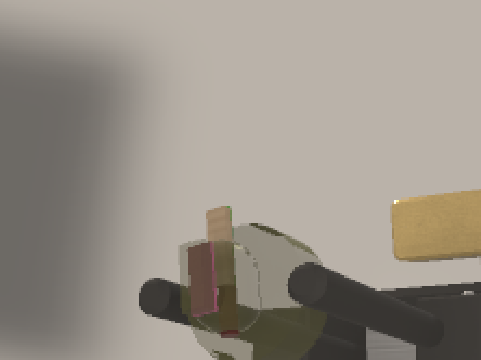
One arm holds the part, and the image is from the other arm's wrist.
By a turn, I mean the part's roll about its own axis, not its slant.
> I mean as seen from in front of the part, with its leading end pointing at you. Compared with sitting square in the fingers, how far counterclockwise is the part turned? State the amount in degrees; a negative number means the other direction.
8
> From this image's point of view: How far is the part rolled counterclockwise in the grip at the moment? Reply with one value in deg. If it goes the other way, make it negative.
8
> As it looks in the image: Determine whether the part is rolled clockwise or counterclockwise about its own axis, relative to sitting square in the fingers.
Counterclockwise
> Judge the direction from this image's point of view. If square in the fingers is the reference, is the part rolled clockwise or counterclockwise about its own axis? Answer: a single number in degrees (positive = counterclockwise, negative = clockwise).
8
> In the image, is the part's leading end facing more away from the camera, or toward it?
Toward
